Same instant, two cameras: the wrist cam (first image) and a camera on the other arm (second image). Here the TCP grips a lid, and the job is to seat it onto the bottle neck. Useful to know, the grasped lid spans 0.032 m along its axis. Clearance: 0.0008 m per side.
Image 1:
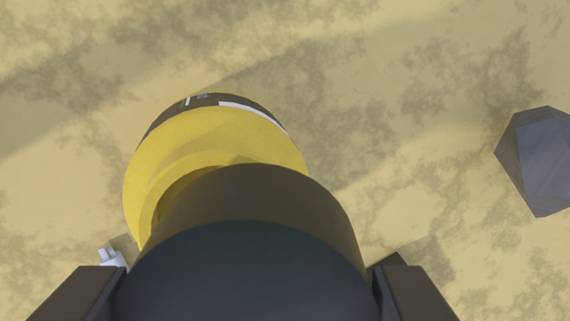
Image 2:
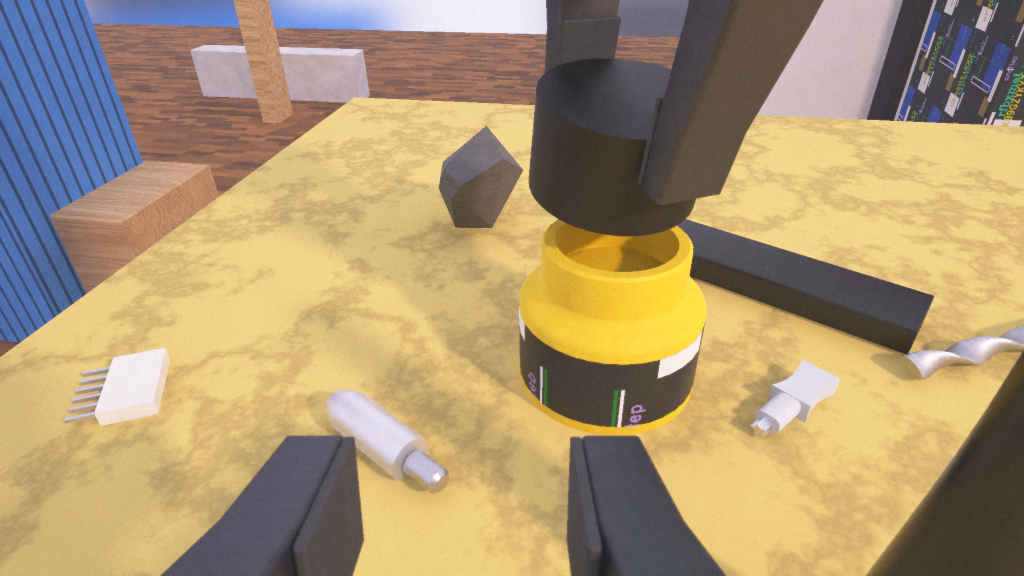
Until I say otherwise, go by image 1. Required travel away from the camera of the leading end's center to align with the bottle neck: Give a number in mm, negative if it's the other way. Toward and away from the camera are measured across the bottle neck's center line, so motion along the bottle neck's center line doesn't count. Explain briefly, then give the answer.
Image 1: leading end at (256, 257), bottle neck at (221, 229)
Image 2: leading end at (610, 187), bottle neck at (616, 239)
Let g be the gap along the axis, d the offset away from image 1's camera, and s the offset to the right in image 1
s ≈ 8.8 mm
In image 1 it looks 8.1 mm out along the axis: 0.45 g + 0.89 d - 0.07 s = 8.1
In image 2 it looks 17.0 mm out along the axis: 0.88 g + 0.28 d + 0.39 s = 17.0
Solving: g = 14.7 mm, d = 2.4 mm
Answer: -2.4
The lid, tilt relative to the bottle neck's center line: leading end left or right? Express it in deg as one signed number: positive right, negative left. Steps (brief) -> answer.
Leading end at (256, 257)
20 mm back along its center line: (250, 303)
If it were straight, that would be at (264, 302)
The difference has a component of 14.2 px left
At about 4.42 px/mm, that's 14.2 / 4.42 = 3.2 mm
Its rear end leans asin(3.2 / 20) = 9° that way, so its leading end points right
Answer: 9
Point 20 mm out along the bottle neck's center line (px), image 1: (223, 265)
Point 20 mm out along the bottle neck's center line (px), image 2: (621, 183)
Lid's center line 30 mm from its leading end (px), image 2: (627, 100)
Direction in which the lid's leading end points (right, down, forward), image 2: [-0.06, 0.74, 0.67]
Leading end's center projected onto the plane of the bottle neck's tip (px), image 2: (607, 226)
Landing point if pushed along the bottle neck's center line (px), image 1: (251, 232)
